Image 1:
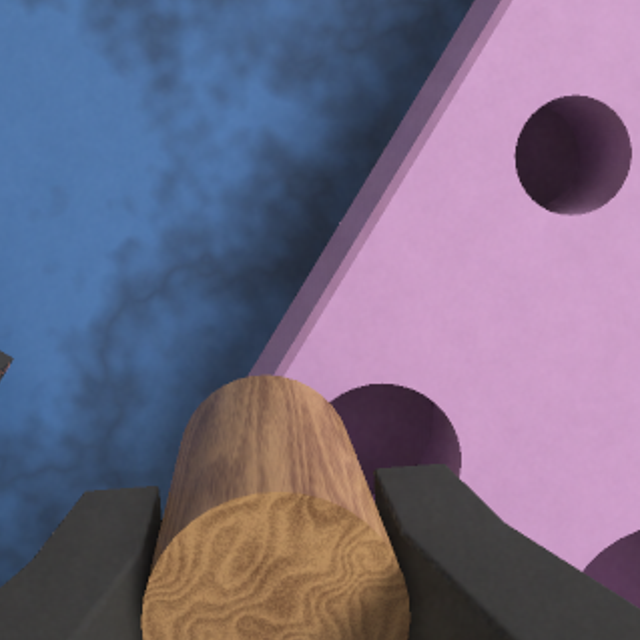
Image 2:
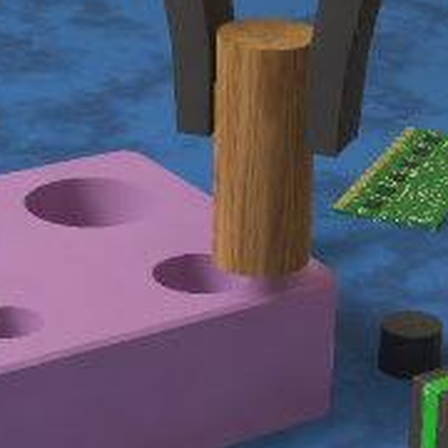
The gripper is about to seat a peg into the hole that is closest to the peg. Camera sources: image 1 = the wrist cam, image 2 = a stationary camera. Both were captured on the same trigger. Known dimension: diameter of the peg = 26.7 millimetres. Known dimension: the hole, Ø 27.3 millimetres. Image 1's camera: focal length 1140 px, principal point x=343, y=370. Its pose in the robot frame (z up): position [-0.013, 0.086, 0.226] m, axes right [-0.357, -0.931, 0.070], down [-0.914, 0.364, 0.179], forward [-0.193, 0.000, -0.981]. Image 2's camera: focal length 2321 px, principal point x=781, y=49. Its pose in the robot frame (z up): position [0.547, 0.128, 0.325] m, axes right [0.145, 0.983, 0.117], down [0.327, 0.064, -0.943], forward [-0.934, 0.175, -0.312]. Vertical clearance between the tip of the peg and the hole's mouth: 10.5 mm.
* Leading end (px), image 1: x=265, y=458
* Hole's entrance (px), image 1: x=380, y=463
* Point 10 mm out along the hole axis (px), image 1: x=387, y=479
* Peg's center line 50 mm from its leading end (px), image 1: x=273, y=567
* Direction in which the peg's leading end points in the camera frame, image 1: [-0.08, -0.17, 0.98]
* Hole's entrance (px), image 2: x=202, y=273
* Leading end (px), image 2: x=261, y=257
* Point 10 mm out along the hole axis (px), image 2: x=203, y=240
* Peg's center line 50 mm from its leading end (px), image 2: x=266, y=88
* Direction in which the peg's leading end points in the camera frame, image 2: [-0.10, 0.94, 0.32]
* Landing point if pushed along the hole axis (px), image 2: x=259, y=291
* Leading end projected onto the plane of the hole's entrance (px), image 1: x=265, y=442

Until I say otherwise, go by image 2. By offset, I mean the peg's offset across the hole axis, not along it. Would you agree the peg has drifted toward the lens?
Yes

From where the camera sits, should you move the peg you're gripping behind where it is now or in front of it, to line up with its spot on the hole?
Behind

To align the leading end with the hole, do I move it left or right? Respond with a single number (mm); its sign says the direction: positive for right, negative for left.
-15.9

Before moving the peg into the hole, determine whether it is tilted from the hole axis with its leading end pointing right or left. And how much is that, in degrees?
Right, 1.0 deg

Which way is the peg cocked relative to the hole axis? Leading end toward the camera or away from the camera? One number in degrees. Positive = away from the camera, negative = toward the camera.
0.2

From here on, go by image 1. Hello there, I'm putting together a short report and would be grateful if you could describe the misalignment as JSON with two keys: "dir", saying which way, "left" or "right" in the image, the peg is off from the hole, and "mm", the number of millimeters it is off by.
{"dir": "left", "mm": 19.1}
